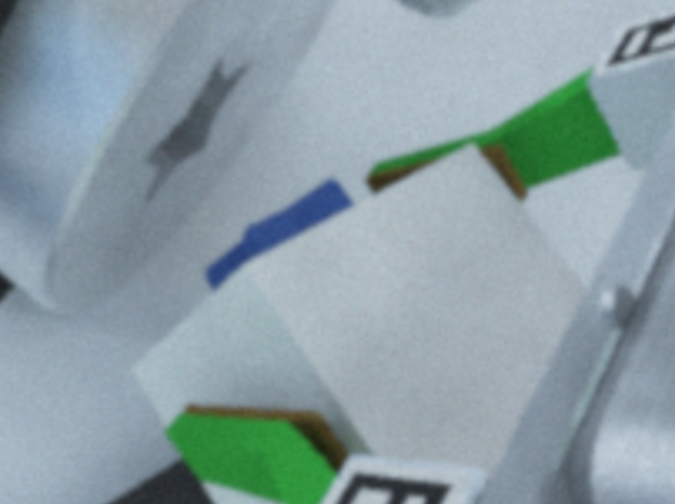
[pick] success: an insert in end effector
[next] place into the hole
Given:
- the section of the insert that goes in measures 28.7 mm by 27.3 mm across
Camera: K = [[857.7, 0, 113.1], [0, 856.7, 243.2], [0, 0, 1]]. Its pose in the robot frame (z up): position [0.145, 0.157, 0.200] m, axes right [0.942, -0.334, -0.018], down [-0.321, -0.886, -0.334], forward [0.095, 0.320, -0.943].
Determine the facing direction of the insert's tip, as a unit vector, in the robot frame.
[-0.21, 0.98, 0.07]
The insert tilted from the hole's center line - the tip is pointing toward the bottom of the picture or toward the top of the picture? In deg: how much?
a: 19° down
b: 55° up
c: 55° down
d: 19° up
d
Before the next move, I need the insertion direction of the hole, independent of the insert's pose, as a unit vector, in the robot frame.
[-0.52, 0.85, 0.00]
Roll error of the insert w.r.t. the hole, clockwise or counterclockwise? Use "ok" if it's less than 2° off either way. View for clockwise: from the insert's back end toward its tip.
clockwise
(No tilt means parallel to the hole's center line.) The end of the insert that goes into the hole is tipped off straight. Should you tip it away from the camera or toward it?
toward
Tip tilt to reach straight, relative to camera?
4° toward the camera.
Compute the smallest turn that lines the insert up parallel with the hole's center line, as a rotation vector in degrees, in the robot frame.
[-3, -2, 19]
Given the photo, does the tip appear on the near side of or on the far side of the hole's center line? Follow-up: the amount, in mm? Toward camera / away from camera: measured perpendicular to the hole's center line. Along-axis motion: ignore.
Can't tell exactly from this view: somewhere between 9.0 mm to the near side and 2.0 mm to the far side. A closer look or another angle would help.
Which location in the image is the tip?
[272, 224]
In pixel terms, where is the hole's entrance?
[193, 128]
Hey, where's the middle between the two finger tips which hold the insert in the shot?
[299, 304]
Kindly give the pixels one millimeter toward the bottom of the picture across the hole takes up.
5.5
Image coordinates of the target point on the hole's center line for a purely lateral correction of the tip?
[293, 198]
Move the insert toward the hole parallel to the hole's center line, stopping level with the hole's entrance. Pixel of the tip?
[171, 153]
